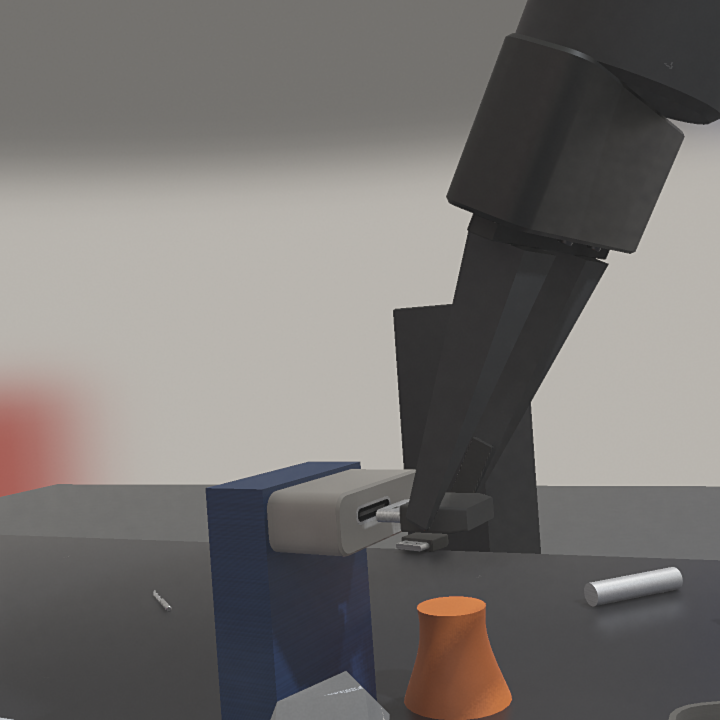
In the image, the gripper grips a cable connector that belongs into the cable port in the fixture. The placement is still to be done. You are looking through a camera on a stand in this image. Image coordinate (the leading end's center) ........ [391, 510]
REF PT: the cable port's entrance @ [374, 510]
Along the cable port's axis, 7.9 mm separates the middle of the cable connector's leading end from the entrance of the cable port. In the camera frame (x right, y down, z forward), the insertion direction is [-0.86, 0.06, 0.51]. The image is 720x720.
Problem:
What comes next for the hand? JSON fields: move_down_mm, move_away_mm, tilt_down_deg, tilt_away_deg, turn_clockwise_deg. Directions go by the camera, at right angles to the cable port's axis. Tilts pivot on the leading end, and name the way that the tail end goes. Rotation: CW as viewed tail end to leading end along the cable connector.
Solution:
{"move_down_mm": 0.0, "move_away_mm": 0.1, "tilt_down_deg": 0, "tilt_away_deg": 0, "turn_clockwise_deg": 0}
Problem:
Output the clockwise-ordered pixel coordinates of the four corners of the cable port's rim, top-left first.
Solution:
[357, 509], [389, 497], [389, 510], [358, 523]
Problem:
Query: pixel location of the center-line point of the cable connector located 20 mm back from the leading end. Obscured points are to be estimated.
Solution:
[437, 512]
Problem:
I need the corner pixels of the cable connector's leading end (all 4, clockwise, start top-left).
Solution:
[375, 510], [405, 498], [406, 510], [376, 523]
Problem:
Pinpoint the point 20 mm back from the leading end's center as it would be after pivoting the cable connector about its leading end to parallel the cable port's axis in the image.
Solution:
[437, 512]
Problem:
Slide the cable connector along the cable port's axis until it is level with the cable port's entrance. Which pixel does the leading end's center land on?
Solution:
[373, 509]
